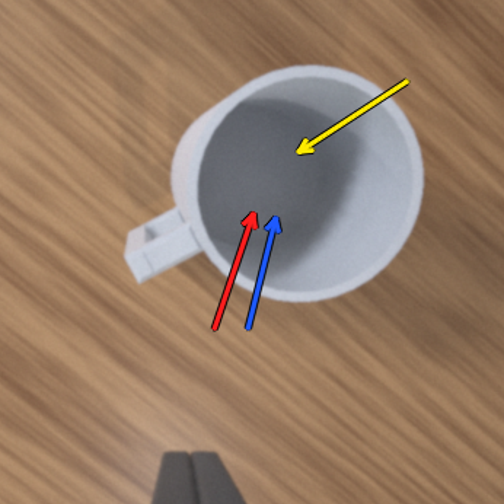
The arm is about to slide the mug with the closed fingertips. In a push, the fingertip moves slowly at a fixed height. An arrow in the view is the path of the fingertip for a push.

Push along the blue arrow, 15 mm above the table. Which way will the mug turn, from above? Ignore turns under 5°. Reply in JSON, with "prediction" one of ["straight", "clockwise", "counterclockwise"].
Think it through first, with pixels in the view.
The push goes from (248, 328) to (275, 218).
In the view, it goes mostly up.
The center of mass is at (253, 187). Projected to the push's height, it's at (241, 183).
The push's line passes right of the center of mass.
Pushing up, right of the center of mass, turns it counterclockwise.
Answer: {"prediction": "counterclockwise"}
